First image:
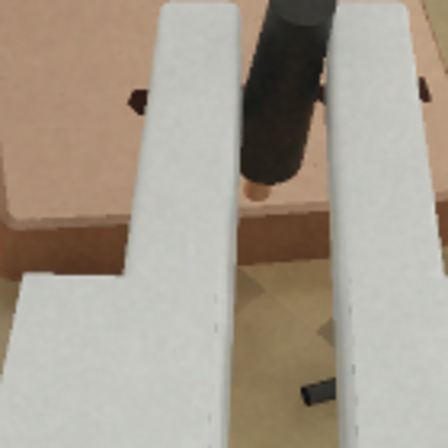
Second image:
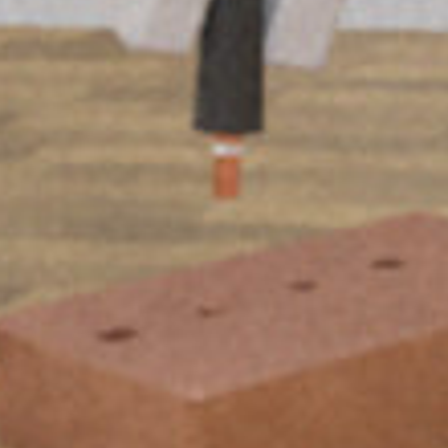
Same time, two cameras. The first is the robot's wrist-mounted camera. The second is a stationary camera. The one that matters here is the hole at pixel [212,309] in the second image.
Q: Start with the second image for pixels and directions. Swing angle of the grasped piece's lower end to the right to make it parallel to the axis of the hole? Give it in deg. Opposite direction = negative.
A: +5
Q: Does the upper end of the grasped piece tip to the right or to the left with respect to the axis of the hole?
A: Right
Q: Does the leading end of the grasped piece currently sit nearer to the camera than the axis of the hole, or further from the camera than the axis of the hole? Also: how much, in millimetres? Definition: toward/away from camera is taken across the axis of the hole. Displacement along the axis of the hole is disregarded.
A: 33.9 mm further
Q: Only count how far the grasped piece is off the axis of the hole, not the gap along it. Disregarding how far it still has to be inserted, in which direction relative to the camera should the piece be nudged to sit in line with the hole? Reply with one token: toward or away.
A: toward
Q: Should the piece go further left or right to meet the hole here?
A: left
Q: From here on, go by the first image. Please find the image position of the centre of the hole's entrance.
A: [328, 94]
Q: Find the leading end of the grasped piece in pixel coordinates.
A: [256, 190]
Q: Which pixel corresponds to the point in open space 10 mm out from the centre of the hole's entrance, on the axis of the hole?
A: [342, 63]
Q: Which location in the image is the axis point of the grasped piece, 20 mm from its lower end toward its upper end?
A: [273, 124]
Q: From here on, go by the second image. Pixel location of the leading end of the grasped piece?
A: [225, 196]
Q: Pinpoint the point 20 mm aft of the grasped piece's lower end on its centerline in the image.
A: [230, 81]
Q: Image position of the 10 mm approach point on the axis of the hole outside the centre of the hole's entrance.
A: [209, 248]
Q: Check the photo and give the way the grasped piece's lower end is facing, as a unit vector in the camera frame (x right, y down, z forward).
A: [-0.05, 1.00, 0.07]
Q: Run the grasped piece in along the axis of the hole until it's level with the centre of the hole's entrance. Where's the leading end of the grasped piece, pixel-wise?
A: [227, 252]
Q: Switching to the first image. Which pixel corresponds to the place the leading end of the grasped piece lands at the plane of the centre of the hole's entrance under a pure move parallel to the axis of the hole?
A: [244, 219]
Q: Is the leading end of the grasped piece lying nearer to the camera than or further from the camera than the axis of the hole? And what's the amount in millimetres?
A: 33.6 mm nearer
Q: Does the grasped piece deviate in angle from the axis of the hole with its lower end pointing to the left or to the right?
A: Right
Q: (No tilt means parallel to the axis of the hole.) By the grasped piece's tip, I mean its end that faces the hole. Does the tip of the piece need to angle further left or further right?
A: Further left
